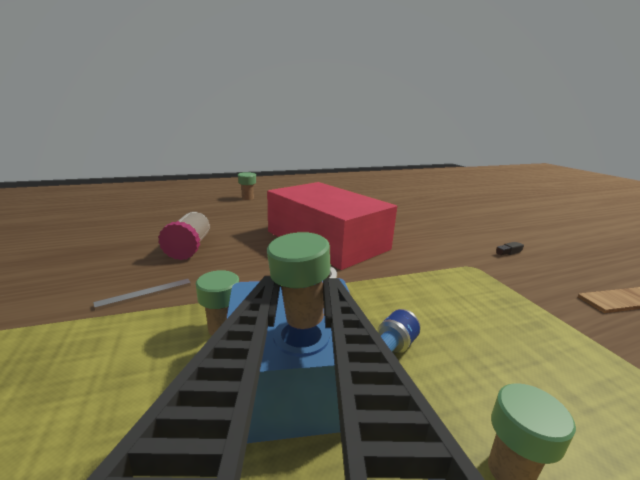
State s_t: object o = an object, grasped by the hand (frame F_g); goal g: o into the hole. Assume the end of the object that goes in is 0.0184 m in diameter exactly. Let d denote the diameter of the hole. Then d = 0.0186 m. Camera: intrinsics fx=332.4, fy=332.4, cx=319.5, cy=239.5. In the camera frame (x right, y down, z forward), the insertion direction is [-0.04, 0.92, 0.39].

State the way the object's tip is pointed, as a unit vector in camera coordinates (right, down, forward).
[0.06, 0.90, 0.43]

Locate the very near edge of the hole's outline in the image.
(301, 347)

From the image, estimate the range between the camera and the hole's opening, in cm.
15.8 cm

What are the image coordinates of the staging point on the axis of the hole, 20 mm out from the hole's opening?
(302, 296)

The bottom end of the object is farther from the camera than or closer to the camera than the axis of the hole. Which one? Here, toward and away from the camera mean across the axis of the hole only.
Farther

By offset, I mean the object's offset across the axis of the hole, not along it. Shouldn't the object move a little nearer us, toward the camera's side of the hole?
Yes

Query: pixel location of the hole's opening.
(301, 333)

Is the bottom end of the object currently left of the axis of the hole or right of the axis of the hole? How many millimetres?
Right, 1 mm

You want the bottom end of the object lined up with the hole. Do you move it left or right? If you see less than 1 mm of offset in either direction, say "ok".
Left

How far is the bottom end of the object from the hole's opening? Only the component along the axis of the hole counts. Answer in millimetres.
7 mm

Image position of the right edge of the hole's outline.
(321, 333)

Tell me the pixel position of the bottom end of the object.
(304, 316)

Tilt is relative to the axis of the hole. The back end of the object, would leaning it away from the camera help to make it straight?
Yes

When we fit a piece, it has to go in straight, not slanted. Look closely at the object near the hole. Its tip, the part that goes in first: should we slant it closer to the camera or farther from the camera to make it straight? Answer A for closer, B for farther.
A

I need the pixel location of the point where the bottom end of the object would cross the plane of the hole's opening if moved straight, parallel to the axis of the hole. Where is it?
(304, 328)

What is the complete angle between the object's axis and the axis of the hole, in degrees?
6 deg
